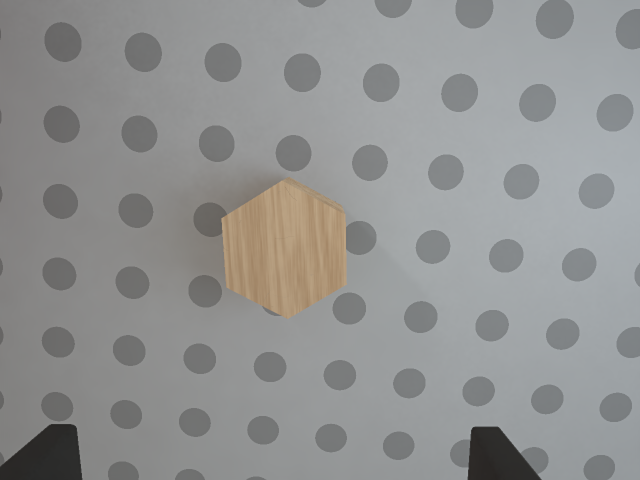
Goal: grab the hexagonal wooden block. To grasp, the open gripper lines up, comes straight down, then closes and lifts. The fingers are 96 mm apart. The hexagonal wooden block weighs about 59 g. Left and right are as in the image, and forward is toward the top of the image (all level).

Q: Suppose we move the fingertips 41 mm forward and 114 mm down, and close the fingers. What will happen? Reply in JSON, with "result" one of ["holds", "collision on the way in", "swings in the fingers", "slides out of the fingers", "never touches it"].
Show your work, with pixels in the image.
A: Open fingertips: (199, 228) and (398, 228)
Their height above the table: 17 mm
Way in: clear.
The fingers overlap it by 23 mm from their tips.
Width at the pads: 52 mm
Once gripped, the pads press on it head-on.
Weight: about 59 g
Center of mass: (288, 243), 7 mm horizontally from the middle of where it's gripped
The pads can hold that.
Answer: {"result": "holds"}

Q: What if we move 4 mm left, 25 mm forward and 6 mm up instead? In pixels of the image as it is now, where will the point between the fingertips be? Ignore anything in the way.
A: (250, 384)

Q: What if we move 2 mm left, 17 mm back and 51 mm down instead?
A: (285, 411)

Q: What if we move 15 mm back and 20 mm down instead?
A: (282, 463)

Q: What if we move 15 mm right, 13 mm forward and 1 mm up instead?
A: (336, 418)
